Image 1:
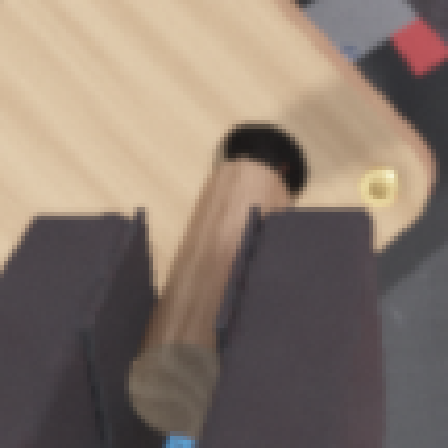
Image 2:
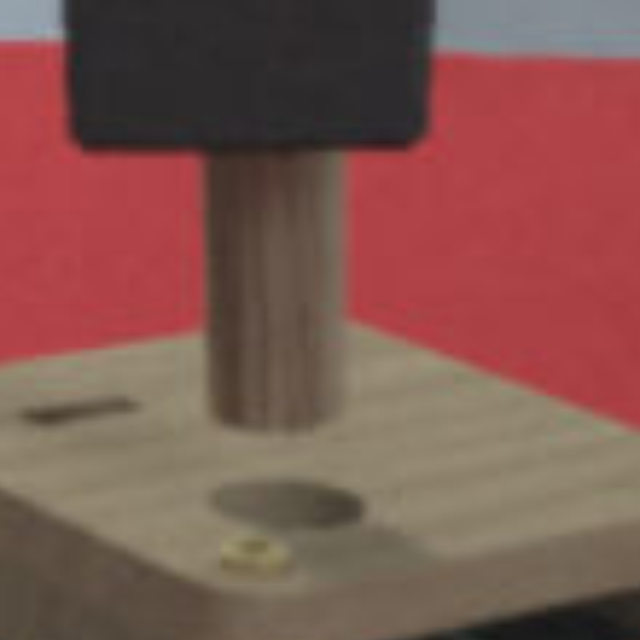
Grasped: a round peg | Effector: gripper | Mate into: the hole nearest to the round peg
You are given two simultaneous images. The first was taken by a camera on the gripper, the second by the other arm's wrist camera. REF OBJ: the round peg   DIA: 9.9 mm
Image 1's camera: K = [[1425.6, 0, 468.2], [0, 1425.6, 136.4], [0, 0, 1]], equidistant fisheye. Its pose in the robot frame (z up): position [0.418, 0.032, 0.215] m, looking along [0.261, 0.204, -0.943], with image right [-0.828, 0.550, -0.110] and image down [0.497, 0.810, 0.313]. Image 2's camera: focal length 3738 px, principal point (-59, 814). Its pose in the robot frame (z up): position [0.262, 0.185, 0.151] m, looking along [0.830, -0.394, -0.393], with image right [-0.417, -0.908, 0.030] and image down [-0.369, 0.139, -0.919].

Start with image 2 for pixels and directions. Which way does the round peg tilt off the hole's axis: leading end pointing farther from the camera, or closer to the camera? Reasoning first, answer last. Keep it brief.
If it were straight, the round peg would be seen about 73° from end-on
It's seen about 67° from end-on
Its rear end leans 73 - 67 = 6° closer to the camera, so its leading end points farther from the camera
Answer: farther
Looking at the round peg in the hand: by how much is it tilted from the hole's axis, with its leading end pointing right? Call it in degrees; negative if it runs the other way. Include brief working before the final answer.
Leading end at (276, 406)
10 mm back along its center line: (274, 272)
If it were straight, that would be at (285, 267)
The difference has a component of 10.7 px left
At about 14.49 px/mm, that's 10.7 / 14.49 = 0.7 mm
Its rear end leans asin(0.7 / 10) = 4° that way, so its leading end points right
Answer: +4
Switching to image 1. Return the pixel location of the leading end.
(244, 201)
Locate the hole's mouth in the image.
(260, 168)
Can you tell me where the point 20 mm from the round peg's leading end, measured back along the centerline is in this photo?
(216, 288)
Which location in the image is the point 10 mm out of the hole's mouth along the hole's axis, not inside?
(237, 200)
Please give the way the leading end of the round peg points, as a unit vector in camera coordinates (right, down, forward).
[-0.01, -0.38, 0.93]
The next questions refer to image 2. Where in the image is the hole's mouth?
(288, 504)
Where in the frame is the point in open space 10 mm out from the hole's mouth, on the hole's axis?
(297, 368)
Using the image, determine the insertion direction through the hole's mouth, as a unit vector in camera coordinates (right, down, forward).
[-0.03, 0.92, 0.39]
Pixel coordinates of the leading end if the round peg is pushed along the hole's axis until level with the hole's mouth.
(269, 502)
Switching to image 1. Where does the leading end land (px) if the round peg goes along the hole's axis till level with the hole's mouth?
(260, 179)
